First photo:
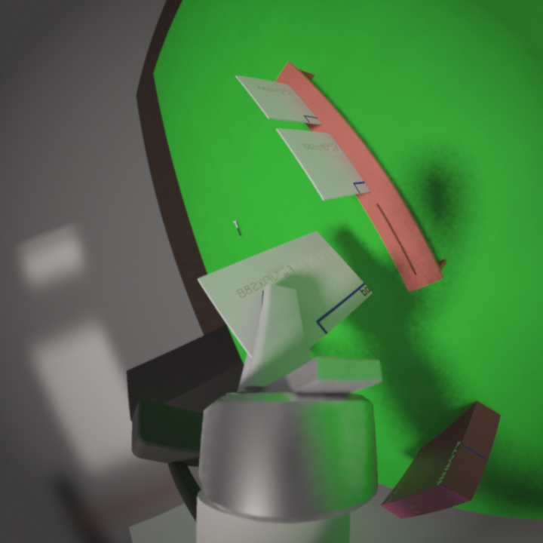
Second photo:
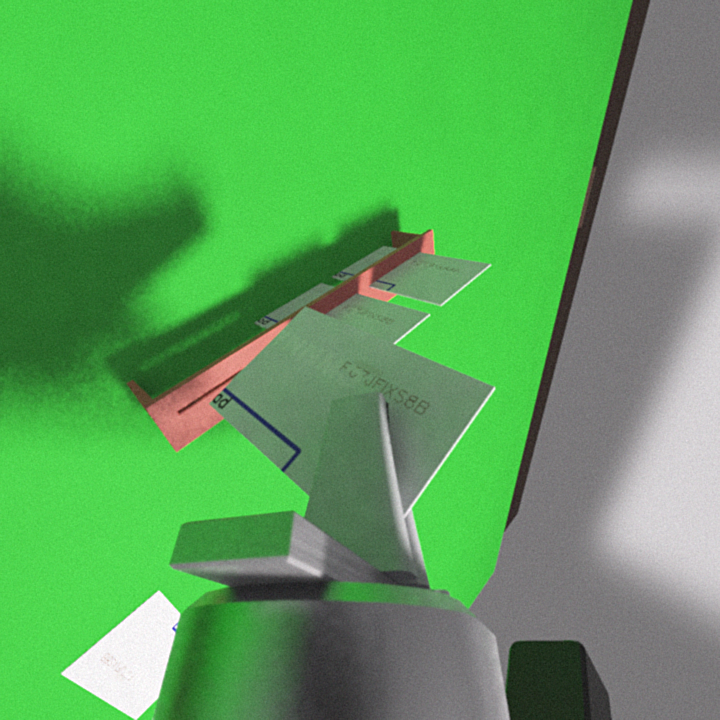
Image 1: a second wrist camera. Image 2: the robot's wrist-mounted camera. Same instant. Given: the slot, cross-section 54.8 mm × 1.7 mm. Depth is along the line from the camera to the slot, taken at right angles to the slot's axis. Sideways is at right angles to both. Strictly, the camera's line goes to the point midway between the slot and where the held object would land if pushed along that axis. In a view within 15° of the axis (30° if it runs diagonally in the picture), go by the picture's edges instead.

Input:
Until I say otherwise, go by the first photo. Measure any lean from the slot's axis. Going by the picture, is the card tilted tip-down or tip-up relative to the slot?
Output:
tip-up

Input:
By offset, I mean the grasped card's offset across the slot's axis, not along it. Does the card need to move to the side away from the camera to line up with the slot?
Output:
No

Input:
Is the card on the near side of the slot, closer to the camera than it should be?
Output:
No

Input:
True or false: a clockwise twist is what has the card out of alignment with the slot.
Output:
False
